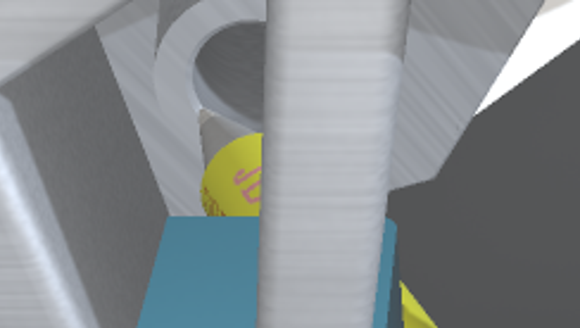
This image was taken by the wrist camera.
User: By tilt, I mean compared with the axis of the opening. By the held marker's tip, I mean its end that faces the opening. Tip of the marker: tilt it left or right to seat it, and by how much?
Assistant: Right by 21°
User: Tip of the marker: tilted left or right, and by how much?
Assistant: Left by 21°
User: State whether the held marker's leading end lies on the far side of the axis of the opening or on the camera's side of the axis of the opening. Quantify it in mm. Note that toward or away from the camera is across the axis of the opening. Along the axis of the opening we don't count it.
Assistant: 2 mm to the far side
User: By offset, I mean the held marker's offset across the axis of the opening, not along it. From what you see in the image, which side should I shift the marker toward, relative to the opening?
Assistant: The right
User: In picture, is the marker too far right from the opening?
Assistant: No
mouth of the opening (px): x=253, y=83
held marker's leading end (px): x=203, y=113
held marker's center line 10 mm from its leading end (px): x=235, y=157
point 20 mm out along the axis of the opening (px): x=253, y=179
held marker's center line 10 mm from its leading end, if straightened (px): x=201, y=161
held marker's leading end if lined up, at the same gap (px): x=253, y=98
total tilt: 21°
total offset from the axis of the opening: 6 mm
